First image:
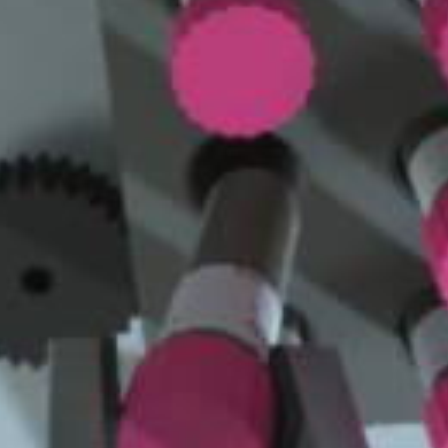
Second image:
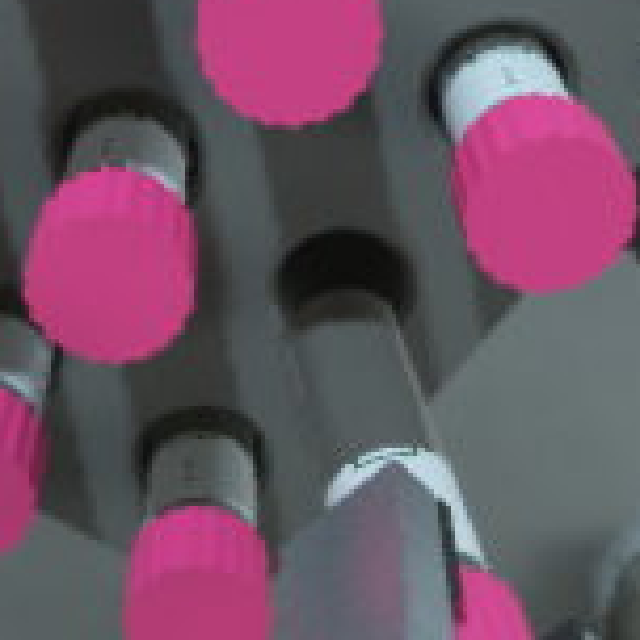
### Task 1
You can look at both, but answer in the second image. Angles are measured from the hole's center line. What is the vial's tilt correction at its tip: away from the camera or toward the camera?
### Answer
The tip needs 9° away from the camera.
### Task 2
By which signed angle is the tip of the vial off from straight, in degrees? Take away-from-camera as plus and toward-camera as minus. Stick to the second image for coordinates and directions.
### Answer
-9°
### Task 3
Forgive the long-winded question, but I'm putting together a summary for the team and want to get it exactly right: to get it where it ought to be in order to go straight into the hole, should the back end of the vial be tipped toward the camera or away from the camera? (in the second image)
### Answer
Toward
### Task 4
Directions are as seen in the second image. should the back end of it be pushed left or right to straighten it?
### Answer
left
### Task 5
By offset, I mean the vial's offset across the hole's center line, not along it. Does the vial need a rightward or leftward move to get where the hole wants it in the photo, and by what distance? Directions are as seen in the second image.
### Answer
Rightward, 1 mm
